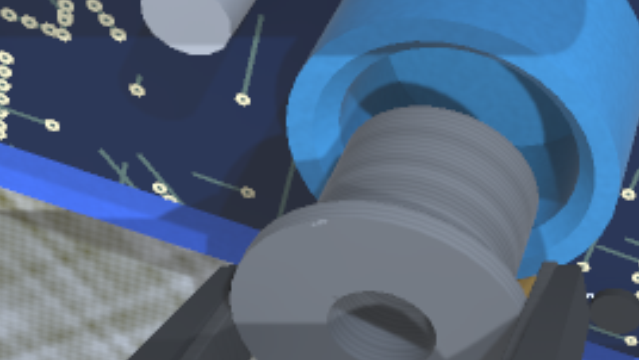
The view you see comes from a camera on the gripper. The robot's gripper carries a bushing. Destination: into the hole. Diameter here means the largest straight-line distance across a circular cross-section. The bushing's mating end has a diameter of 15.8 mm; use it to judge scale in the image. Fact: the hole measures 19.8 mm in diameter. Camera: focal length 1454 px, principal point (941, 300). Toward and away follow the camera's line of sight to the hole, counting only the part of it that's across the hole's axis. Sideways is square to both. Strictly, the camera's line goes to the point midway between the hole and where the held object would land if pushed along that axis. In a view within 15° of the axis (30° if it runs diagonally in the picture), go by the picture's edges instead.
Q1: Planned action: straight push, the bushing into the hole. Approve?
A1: Yes. It's lined up and straight, so guide it straight in.
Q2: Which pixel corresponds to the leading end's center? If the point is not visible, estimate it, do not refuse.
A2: (441, 185)
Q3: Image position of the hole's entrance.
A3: (455, 159)
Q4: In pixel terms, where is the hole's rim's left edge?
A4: (336, 111)
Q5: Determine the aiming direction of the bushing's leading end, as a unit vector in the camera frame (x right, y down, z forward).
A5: [0.00, -0.67, 0.74]
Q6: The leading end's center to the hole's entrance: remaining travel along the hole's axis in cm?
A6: 0.22 cm
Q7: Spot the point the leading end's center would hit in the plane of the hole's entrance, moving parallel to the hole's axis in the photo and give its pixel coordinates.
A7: (448, 169)
